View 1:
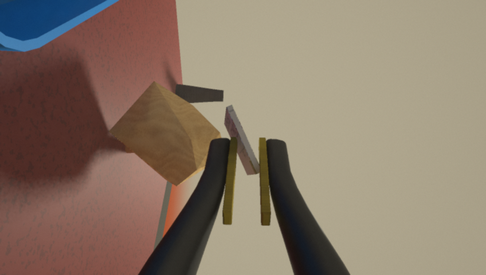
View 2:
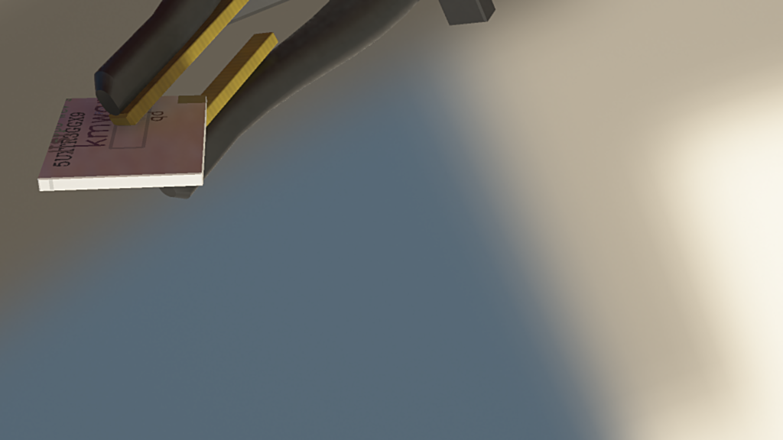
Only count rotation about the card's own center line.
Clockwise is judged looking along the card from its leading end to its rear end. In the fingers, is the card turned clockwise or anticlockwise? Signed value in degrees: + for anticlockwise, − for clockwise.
-26

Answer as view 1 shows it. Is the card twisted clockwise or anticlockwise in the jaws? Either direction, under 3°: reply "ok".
Anticlockwise
